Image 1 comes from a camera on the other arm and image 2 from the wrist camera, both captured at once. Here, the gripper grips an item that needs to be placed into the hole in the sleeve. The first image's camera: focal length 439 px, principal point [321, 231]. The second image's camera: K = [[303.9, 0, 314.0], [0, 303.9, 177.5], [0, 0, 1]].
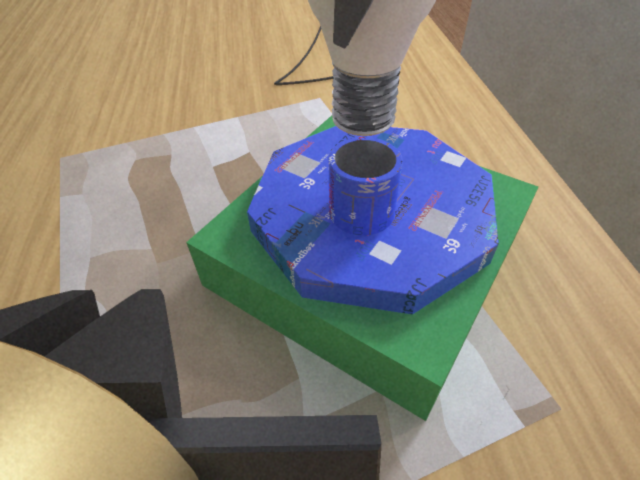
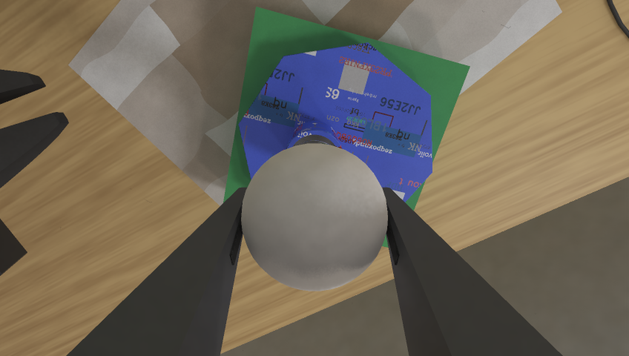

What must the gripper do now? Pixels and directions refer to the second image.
Move the item 2.1 mm toward the bottom of the picture. Then guide it straight in.
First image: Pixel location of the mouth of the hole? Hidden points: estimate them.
[365, 158]
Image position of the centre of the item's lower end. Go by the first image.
[363, 119]
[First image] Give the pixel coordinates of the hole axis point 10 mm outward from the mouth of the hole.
[366, 139]
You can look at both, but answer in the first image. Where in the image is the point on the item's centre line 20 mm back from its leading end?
[366, 73]
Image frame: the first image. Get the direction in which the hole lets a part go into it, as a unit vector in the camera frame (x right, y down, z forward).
[0.02, 0.68, 0.73]
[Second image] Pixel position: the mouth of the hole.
[314, 159]
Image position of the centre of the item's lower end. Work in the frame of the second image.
[314, 165]
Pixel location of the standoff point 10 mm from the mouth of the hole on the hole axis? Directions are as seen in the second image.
[314, 164]
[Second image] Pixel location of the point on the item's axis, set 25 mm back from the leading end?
[314, 183]
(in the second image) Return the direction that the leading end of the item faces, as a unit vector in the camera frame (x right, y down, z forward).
[0.00, -0.32, 0.95]
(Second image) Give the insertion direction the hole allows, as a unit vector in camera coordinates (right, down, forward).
[0.00, -0.32, 0.95]
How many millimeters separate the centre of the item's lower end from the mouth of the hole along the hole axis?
19.1 mm
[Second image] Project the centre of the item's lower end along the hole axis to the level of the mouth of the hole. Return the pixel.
[314, 155]
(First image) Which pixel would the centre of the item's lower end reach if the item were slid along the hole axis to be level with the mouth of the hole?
[360, 156]
